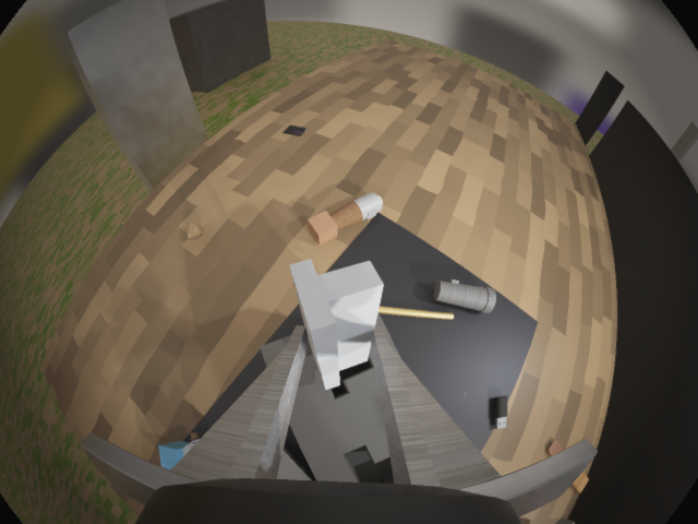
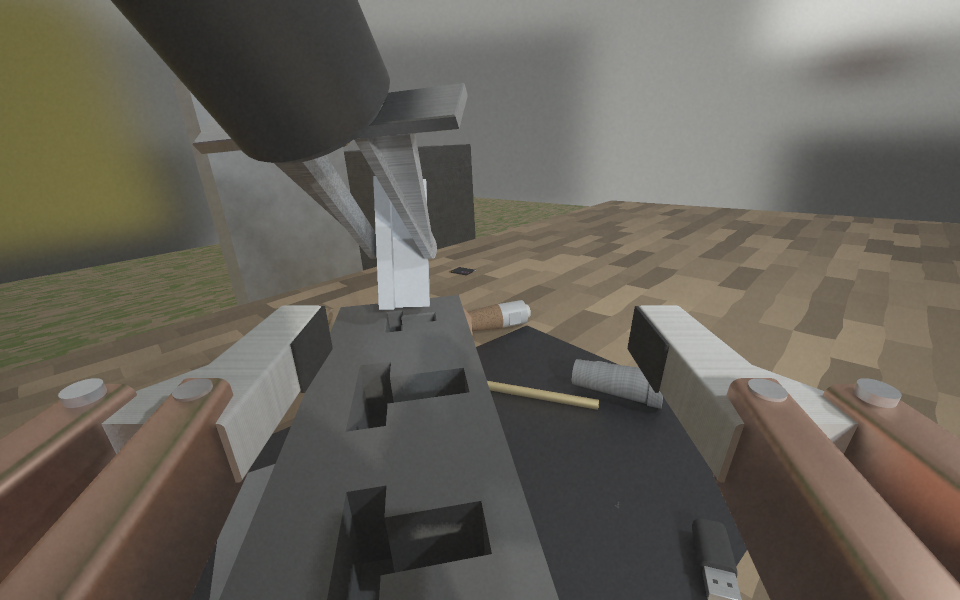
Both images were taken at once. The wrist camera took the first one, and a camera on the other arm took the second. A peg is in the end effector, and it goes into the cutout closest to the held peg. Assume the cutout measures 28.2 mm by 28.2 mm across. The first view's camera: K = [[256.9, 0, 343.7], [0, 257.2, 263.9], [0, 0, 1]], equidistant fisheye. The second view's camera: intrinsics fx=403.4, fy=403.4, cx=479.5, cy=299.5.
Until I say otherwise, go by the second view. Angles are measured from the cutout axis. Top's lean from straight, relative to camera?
14.5° away from the camera.

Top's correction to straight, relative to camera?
14.5° toward the camera.

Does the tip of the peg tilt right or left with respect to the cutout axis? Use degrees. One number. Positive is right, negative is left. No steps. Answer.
-5.0

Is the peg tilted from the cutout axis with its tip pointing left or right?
Left

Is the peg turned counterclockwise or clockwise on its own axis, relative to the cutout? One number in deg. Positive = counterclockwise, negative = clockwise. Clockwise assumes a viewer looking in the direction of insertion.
-3.5

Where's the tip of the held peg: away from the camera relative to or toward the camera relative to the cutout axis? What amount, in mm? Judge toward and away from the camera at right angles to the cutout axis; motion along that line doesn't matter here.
5.2 mm away

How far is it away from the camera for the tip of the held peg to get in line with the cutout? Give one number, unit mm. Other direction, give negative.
-5.2

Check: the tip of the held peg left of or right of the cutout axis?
Left

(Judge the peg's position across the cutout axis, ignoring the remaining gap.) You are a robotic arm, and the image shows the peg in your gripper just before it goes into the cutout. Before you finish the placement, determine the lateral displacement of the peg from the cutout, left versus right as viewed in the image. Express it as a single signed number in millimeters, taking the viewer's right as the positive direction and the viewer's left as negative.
-1.6 mm
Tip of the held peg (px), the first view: [341, 360]
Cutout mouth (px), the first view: [346, 367]
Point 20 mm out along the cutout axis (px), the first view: [348, 365]
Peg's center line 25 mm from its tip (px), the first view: [340, 342]
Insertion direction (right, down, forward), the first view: [-0.03, 0.45, 0.89]
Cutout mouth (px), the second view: [410, 319]
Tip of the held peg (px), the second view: [406, 305]
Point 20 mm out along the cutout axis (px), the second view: [406, 287]
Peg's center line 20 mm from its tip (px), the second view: [405, 272]
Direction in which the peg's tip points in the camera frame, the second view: [0.01, 0.99, 0.11]
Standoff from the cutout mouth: 6.6 mm
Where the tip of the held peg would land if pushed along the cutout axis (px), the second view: [407, 316]
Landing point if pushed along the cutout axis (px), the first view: [340, 361]

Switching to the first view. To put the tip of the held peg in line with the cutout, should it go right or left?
Right

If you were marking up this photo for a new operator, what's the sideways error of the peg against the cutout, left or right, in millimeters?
Left, 3.7 mm

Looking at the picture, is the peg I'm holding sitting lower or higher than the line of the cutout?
higher

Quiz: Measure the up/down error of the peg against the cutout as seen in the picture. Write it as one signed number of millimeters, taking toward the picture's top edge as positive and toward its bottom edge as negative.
+3.9 mm

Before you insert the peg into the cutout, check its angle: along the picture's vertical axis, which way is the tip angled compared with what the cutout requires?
Down

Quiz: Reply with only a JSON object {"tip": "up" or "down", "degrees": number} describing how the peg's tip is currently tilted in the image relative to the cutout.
{"tip": "down", "degrees": 15.2}
